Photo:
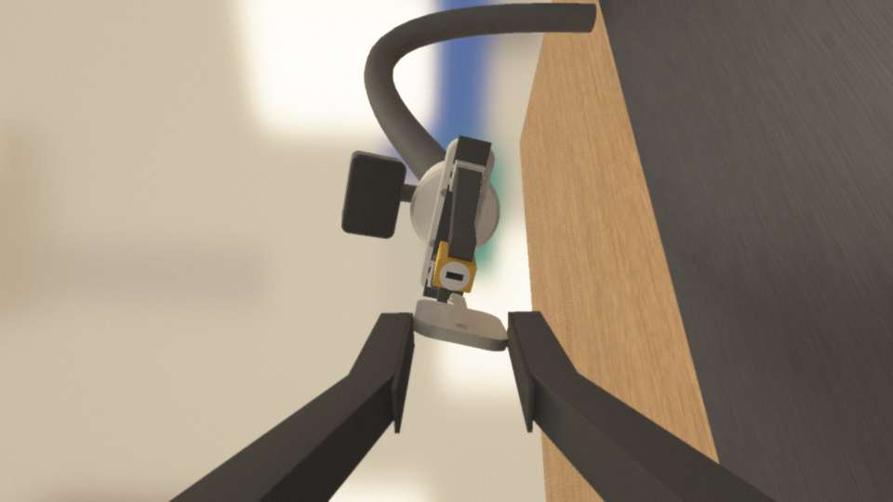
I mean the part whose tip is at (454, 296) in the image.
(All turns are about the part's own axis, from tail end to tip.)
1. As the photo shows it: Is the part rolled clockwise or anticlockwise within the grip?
clockwise
